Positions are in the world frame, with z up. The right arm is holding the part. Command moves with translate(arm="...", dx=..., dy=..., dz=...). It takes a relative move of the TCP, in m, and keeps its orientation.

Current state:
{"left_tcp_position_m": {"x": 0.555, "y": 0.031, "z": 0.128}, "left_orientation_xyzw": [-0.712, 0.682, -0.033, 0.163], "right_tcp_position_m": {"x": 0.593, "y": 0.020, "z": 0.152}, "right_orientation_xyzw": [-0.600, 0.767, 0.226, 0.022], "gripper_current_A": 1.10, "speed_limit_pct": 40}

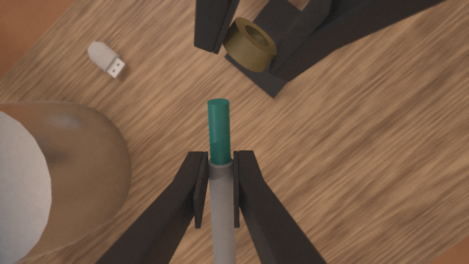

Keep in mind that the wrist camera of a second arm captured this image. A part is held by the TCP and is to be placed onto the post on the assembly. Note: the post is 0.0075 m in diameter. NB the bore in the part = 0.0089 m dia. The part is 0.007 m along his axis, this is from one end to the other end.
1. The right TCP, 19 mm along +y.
translate(arm="right", dx=0.000, dy=0.019, dz=0.000)
